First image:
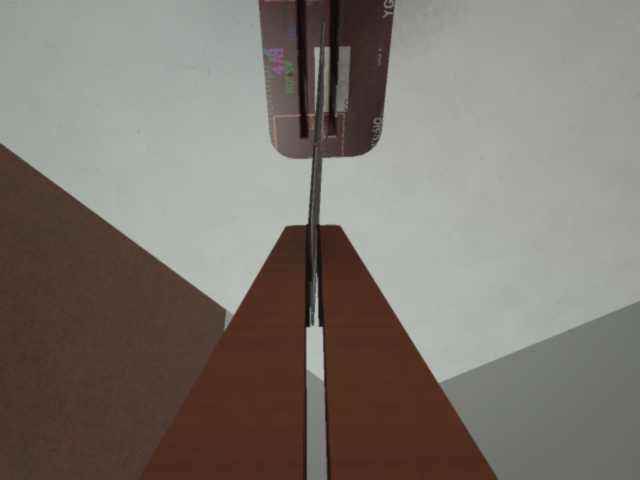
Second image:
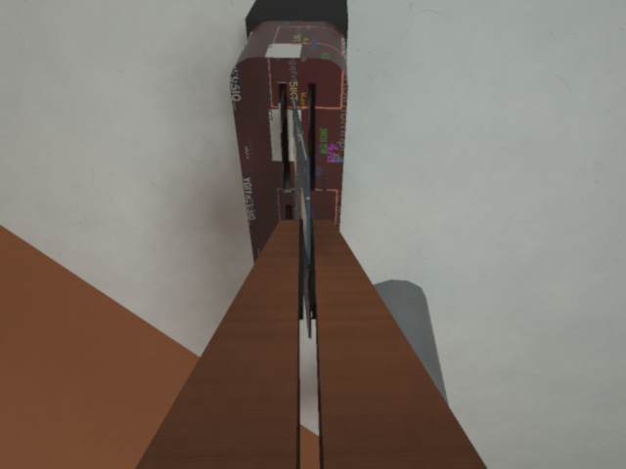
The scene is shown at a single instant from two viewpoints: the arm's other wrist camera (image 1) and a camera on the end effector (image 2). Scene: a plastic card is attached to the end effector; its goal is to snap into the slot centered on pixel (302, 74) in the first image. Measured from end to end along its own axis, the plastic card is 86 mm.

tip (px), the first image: [322, 87]
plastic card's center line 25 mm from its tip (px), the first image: [320, 131]
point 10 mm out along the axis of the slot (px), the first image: [304, 83]
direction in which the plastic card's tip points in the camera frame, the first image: [0.04, -0.81, 0.58]
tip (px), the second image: [294, 158]
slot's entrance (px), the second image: [311, 143]
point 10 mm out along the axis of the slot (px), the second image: [310, 154]
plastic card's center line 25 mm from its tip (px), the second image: [297, 178]
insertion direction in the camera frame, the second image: [0.04, -0.67, 0.74]
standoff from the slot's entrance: 1.44 cm
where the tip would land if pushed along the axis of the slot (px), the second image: [297, 142]
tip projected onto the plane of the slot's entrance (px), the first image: [319, 74]

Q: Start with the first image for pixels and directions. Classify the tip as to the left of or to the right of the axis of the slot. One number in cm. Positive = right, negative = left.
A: 0.67

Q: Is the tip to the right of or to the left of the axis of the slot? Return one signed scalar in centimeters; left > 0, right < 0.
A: -0.67

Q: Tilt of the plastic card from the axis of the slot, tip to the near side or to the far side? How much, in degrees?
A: 13 degrees to the near side

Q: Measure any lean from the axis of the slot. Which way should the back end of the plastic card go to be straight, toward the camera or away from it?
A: Toward the camera, by 13°.

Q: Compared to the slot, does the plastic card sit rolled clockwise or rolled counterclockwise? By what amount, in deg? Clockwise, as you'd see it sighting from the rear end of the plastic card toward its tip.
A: 0 degrees

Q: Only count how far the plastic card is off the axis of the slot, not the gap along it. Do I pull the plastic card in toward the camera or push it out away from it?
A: Pull it in toward the camera, 1.6 mm.

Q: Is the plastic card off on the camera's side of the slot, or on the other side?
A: the other side

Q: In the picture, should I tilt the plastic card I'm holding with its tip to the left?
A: Yes

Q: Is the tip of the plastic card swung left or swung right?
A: It's swung right.

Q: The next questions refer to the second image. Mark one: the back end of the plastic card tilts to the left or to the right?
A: right

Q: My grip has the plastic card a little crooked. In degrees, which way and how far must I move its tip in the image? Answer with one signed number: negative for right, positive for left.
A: -5°
